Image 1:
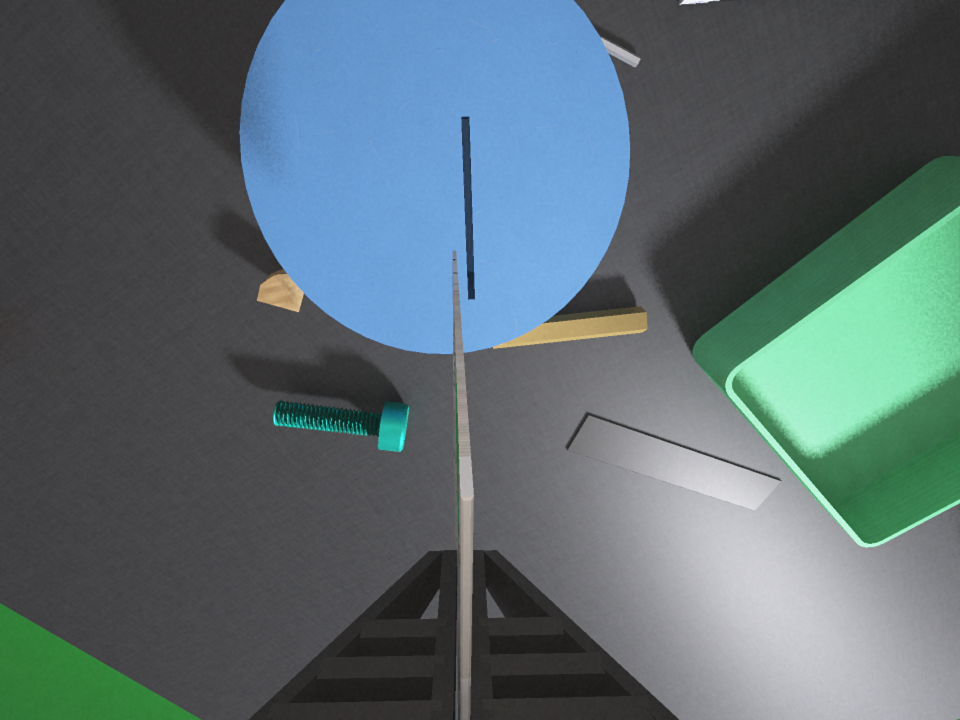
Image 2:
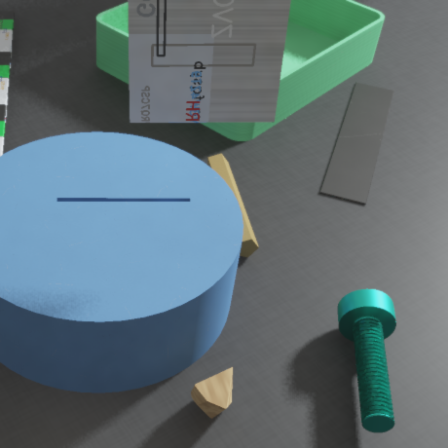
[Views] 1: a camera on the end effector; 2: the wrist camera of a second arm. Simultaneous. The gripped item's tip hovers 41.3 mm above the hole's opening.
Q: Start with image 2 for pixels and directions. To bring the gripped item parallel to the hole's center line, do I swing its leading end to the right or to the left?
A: Left

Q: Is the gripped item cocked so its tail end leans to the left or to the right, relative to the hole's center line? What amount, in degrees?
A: 3° left

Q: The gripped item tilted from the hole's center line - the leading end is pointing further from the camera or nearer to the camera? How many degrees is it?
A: 2° nearer

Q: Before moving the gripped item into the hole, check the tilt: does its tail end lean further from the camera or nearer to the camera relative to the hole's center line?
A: Further

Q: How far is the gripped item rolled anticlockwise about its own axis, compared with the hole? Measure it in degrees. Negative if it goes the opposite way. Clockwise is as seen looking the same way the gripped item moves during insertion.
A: -3

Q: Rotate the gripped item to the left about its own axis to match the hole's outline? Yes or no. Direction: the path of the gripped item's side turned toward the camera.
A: No

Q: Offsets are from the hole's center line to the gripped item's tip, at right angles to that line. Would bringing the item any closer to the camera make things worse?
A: Yes

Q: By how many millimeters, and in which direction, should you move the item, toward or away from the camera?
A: 1.8 mm away from the camera

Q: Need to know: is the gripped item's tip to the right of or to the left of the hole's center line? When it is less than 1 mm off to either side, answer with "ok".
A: Right

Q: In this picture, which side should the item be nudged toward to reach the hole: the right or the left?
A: It should be nudged toward the left.

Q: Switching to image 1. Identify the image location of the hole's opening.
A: (468, 216)

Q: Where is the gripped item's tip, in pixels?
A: (454, 353)

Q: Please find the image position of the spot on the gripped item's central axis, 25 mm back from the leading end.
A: (456, 400)

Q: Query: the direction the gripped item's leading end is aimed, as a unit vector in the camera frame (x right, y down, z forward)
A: [-0.06, -0.41, 0.91]

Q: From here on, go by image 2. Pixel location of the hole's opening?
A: (123, 199)

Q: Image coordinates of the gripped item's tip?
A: (202, 122)

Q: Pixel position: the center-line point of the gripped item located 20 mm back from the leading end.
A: (205, 73)

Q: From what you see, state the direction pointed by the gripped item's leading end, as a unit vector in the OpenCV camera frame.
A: [0.00, 0.74, 0.67]

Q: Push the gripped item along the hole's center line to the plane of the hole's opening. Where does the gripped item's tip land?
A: (192, 207)

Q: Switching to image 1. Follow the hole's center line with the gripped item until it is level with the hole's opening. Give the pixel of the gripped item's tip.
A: (457, 300)
